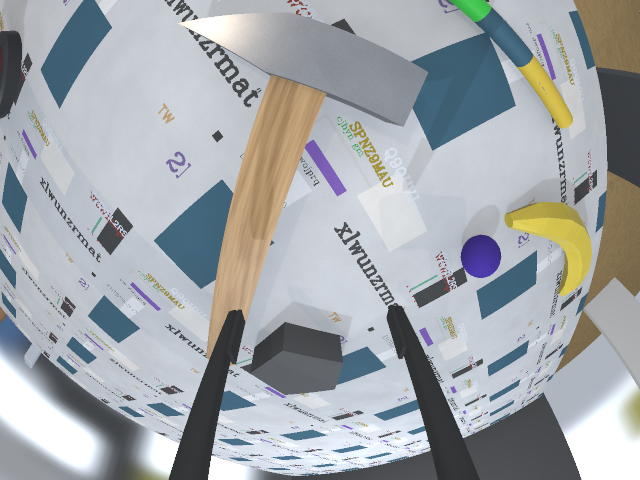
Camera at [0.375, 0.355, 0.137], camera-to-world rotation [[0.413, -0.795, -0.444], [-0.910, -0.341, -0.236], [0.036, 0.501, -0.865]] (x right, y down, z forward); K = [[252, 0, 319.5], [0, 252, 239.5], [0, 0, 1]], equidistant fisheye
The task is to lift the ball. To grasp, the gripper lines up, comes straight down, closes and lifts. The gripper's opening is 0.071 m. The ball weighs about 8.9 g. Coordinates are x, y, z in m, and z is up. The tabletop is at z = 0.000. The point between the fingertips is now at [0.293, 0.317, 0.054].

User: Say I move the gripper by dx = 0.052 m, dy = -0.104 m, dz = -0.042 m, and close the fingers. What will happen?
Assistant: It's held firmly, and lifts cleanly.
